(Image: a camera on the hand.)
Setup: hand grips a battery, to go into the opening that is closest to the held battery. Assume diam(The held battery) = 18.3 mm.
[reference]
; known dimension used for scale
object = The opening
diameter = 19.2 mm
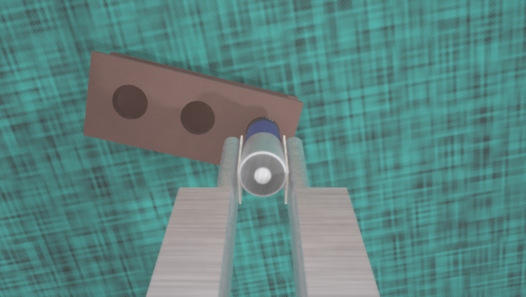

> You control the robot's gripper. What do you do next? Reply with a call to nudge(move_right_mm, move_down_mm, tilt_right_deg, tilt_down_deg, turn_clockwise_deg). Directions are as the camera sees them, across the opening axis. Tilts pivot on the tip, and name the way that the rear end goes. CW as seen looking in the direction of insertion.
nudge(-0.3, 0.2, 2, -1, 0)
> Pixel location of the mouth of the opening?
[262, 133]
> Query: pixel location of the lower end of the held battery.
[263, 133]
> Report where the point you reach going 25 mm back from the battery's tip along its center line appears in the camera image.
[263, 145]
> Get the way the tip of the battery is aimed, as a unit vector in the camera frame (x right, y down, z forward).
[0.01, -0.29, 0.96]
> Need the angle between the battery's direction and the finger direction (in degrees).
19.5 degrees
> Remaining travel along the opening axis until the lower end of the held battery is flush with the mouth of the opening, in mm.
Can't tell exactly when looking along the axis: probably 0 to 15 mm. A look from the side would help.
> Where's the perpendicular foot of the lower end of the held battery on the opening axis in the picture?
[262, 133]
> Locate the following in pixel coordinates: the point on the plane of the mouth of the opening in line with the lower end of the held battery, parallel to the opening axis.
[263, 132]
